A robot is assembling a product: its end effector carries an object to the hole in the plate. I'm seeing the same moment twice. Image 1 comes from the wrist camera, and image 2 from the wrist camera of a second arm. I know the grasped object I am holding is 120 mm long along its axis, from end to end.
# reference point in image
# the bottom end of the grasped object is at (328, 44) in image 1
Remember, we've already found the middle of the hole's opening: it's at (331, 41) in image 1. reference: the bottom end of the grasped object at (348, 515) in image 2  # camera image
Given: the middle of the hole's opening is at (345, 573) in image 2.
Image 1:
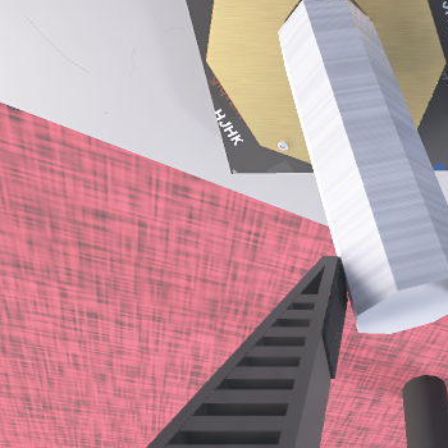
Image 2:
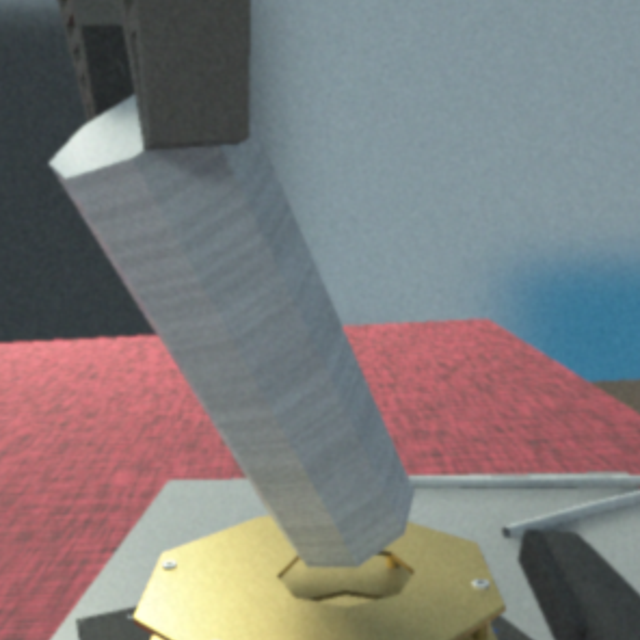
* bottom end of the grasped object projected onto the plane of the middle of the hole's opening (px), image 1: (330, 37)
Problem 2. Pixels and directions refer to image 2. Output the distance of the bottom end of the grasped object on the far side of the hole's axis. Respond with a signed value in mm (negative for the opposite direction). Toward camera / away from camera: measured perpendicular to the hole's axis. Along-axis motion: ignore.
1
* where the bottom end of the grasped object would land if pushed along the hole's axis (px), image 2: (350, 572)
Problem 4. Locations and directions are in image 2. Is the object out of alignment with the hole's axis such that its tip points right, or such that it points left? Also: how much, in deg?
right, 19 deg
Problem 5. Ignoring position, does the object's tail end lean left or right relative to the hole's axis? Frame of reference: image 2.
left
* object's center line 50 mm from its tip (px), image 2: (280, 386)
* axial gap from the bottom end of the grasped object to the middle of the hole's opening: 18 mm
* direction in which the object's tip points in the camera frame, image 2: [0.38, 0.67, 0.64]
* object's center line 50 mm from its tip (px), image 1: (359, 136)
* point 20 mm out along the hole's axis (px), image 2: (343, 510)
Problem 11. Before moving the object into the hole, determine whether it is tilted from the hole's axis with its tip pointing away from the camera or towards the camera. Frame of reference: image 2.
away
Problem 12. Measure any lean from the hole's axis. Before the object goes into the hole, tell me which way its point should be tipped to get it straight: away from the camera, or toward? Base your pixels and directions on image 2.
Toward
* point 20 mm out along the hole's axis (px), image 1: (328, 50)
